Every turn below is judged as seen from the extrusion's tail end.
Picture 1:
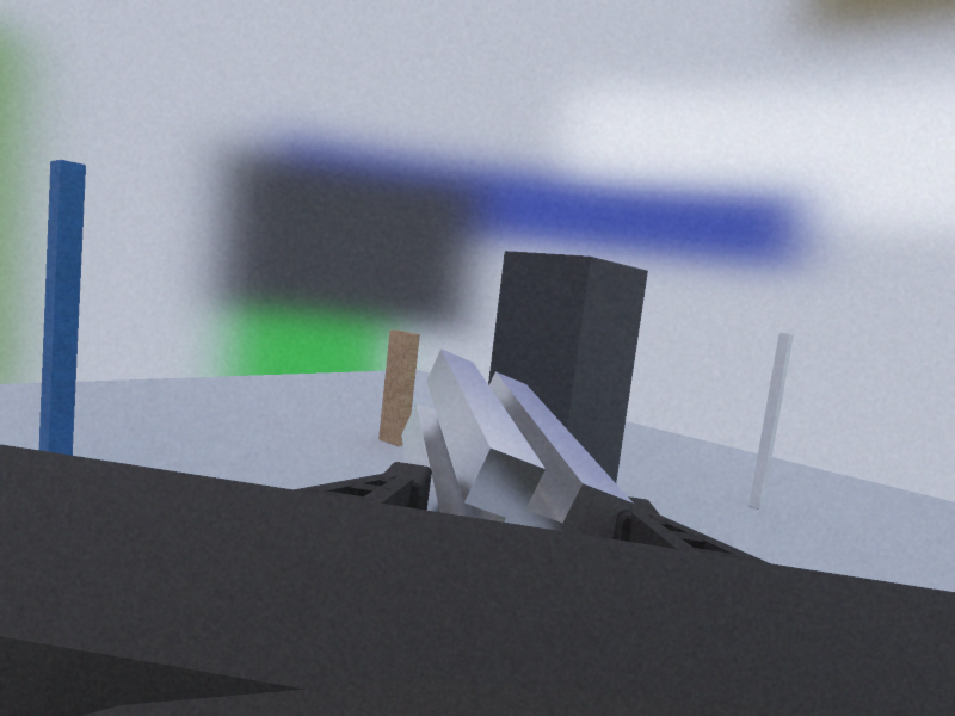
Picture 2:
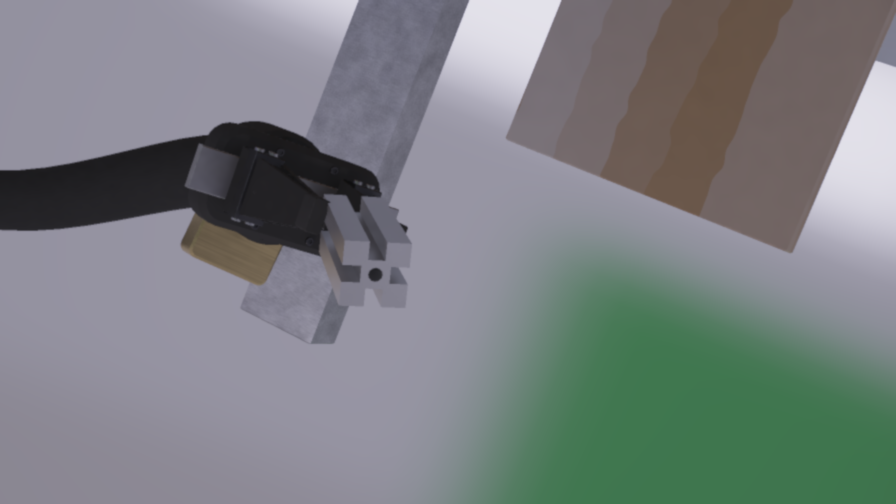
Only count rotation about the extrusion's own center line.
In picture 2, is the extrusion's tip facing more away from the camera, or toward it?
toward
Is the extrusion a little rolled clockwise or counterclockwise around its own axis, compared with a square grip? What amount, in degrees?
clockwise, 18°
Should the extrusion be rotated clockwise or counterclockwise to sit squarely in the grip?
counterclockwise
